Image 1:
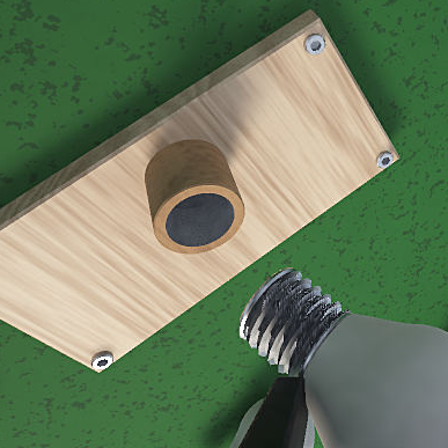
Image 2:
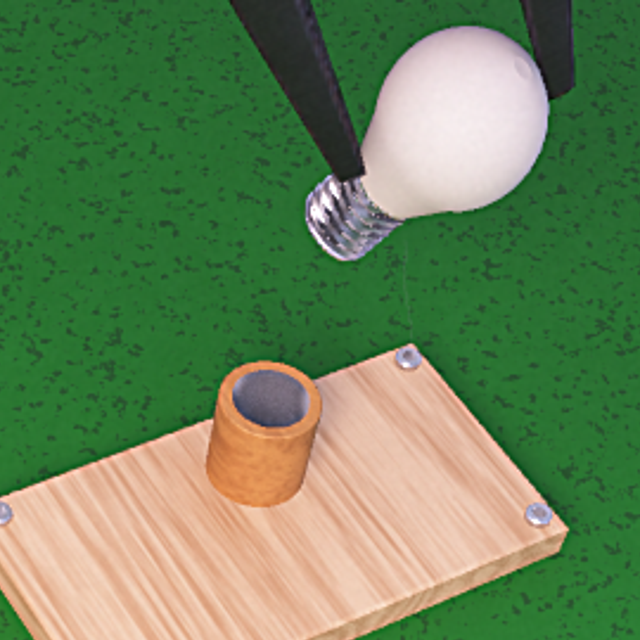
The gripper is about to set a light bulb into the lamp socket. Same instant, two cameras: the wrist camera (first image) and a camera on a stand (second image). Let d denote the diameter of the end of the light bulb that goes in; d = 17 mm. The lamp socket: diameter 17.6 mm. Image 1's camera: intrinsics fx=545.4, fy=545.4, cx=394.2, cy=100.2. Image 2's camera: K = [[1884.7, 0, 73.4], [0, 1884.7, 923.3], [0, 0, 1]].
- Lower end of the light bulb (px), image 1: x=266, y=300
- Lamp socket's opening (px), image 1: x=201, y=220
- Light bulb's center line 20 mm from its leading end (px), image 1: x=341, y=361
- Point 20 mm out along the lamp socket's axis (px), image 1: x=216, y=272
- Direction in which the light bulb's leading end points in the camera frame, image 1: [-0.81, -0.46, 0.37]
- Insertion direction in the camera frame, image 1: [-0.45, -0.45, 0.77]
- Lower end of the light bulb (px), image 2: x=333, y=226
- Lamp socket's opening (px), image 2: x=270, y=398
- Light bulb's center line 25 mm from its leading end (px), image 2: x=417, y=156
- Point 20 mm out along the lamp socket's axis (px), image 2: x=286, y=330
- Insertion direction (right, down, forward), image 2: [-0.07, 0.48, 0.87]
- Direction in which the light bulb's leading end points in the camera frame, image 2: [-0.55, 0.25, 0.80]
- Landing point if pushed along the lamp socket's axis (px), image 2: x=298, y=371
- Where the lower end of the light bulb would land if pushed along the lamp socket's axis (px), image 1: x=224, y=187
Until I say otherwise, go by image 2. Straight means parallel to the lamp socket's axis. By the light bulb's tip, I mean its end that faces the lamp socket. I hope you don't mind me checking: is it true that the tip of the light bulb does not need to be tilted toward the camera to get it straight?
No
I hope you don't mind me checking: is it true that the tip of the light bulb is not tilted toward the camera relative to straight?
Yes
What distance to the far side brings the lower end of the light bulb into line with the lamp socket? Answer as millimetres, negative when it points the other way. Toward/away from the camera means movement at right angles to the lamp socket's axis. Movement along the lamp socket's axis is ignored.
-10.2
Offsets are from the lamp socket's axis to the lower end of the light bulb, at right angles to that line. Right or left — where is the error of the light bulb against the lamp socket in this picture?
Right
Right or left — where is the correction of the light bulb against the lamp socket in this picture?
Left
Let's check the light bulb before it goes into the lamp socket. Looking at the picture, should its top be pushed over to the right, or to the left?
Left
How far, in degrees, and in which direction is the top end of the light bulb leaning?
30.7° to the right
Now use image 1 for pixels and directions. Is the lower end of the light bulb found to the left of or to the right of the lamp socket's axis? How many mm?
Right, 8.1 mm
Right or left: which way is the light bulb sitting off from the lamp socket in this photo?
right
